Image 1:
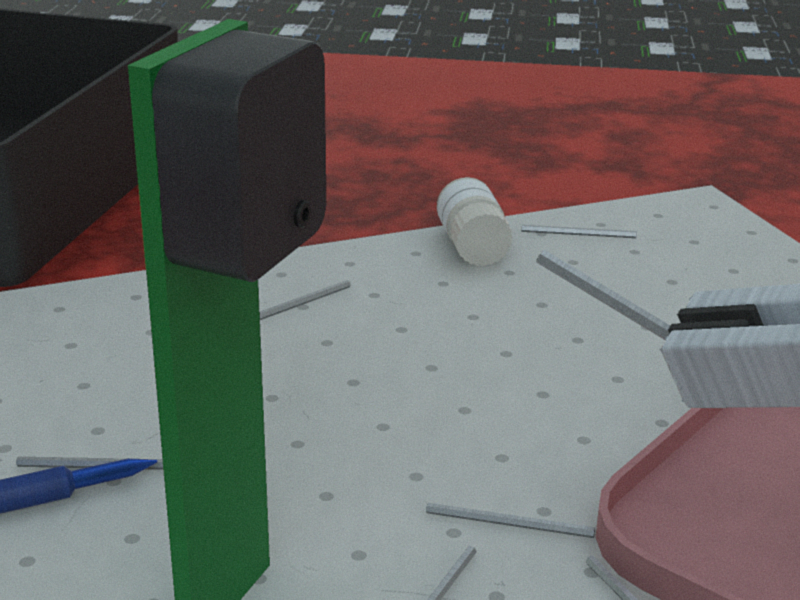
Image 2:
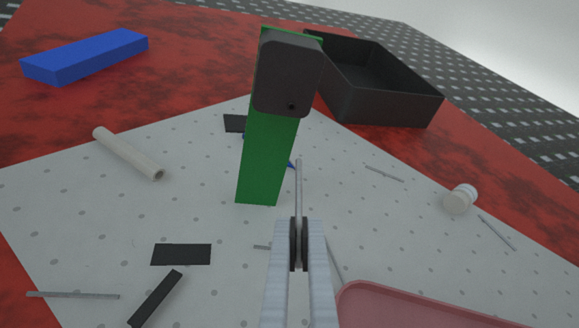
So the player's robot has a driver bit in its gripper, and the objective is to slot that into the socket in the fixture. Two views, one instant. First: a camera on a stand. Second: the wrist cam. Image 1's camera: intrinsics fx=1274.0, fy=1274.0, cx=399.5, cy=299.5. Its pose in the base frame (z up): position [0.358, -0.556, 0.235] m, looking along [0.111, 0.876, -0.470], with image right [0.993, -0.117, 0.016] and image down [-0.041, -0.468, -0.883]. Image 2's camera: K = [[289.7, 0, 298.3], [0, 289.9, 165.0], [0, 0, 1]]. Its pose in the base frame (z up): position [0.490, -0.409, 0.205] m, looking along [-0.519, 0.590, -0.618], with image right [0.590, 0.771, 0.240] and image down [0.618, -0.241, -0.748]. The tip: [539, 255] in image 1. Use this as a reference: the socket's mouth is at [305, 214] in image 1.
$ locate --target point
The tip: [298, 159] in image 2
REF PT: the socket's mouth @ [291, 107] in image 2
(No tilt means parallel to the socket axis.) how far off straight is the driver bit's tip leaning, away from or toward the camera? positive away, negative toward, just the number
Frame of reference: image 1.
-10°
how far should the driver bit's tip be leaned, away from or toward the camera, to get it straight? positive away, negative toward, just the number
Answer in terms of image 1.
+10°
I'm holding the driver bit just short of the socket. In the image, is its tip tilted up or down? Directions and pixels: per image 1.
Up
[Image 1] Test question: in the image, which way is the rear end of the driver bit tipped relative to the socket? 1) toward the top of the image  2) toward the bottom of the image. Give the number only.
2
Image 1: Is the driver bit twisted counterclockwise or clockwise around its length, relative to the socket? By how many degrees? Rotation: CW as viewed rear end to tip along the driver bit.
Hard to tell from this view: probably between 11 deg clockwise and 19 deg counterclockwise. I'd look again from closer, or from another side.
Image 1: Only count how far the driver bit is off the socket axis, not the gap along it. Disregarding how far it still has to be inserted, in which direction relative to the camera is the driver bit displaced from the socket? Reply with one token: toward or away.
toward
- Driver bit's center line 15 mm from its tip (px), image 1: [602, 293]
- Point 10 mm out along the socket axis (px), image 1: [345, 222]
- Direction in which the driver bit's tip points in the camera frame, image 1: [-0.84, -0.52, 0.17]
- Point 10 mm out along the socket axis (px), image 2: [292, 115]
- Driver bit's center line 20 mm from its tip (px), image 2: [298, 198]
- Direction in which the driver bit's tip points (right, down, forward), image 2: [0.00, -0.88, 0.47]
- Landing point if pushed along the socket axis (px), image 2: [289, 102]
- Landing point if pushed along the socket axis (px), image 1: [301, 206]
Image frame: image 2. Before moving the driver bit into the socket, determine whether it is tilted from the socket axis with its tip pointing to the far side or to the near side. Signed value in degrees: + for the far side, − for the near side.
-20
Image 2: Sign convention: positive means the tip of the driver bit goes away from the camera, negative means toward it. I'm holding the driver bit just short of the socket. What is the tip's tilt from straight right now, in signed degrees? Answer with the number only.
-20
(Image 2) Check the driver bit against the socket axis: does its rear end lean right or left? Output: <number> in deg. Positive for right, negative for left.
-8
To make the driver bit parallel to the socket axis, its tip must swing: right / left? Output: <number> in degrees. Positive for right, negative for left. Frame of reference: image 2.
-8
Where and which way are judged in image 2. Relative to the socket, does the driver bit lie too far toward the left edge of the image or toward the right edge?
It lies too far toward the left edge.
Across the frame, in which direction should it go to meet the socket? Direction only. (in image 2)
right
